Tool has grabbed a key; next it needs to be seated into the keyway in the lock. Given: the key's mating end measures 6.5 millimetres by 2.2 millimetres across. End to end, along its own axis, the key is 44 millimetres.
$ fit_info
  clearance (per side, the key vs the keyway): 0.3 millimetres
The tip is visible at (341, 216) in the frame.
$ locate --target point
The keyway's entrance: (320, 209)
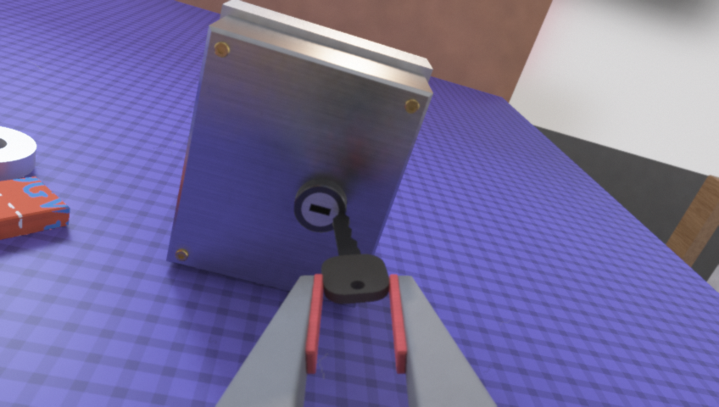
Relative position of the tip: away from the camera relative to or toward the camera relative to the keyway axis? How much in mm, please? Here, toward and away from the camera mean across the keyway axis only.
away, 1.1 mm

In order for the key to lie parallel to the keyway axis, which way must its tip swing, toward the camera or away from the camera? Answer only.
away

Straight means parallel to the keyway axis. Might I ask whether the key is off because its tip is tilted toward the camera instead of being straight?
Yes

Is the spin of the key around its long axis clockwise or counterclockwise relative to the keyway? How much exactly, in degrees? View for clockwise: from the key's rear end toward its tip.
counterclockwise, 17°

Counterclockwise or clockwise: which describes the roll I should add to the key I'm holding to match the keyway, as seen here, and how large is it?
Clockwise, 17°.

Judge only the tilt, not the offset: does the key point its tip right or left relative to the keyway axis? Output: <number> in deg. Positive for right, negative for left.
-8

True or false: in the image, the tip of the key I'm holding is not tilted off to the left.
False
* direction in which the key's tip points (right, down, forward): [-0.13, -0.46, 0.88]
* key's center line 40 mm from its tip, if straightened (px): (337, 283)
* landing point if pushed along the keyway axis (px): (341, 214)
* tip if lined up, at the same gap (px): (319, 211)
